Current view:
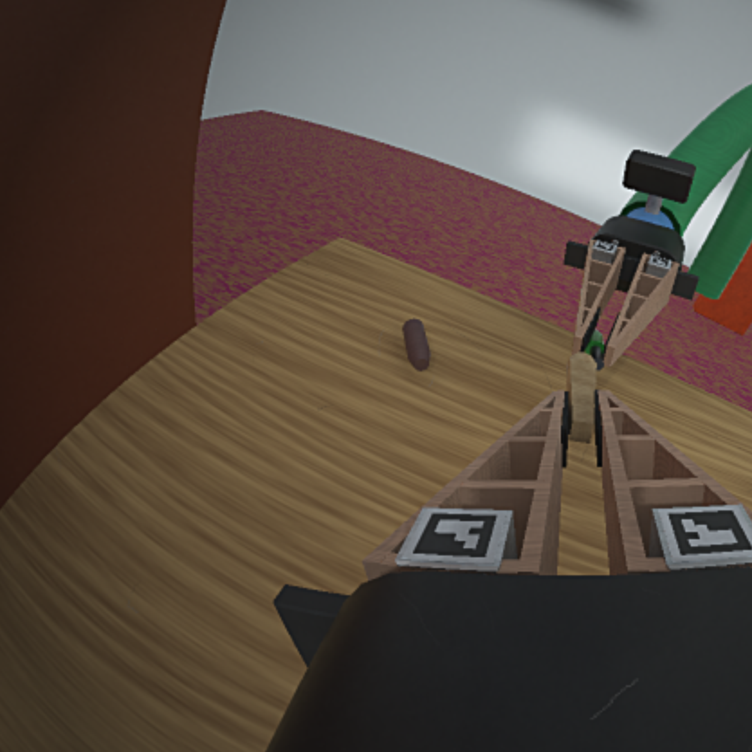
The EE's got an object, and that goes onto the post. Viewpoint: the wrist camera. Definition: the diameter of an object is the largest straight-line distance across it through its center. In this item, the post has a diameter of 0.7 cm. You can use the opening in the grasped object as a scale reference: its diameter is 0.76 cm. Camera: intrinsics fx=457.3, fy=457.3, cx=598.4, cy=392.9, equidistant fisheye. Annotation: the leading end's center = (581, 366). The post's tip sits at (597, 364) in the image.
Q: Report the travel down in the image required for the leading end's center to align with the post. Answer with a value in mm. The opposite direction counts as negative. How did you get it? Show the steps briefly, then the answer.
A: Leading end at (581, 366), post at (597, 364)
Gap along the axis ≈ 1.9 mm
Pushed straight on, it lands at (581, 365)
Its miss has a component of 0.9 px down in the image
Scale that way ≈ 1.81 px/mm
Offset = 0.9 / 1.81 = 0.5 mm
=> -0.5
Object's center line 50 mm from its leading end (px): (581, 396)
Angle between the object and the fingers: 0°
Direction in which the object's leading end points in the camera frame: [-0.04, -0.31, 0.95]
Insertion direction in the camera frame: [-0.04, -0.31, 0.95]
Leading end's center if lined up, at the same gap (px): (597, 365)
